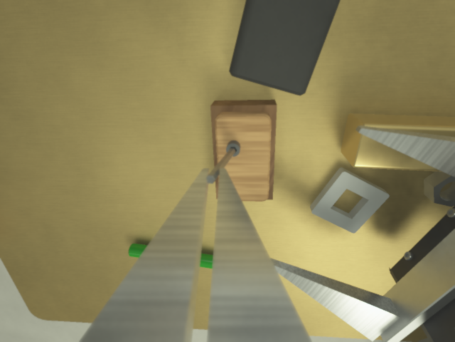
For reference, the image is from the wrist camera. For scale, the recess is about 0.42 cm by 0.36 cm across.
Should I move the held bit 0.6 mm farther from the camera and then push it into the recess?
No. Swing the held bit's rear end 7 degrees right and 5 degrees farther from the camera, pivoting on its tip. Then make that move, and slide it straight in.
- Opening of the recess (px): [233, 150]
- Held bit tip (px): [232, 151]
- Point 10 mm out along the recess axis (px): [231, 157]
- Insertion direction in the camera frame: [0.08, -0.43, 0.90]
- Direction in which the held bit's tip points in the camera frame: [0.19, -0.32, 0.93]
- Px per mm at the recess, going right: 2.0
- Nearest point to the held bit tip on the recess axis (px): [232, 152]
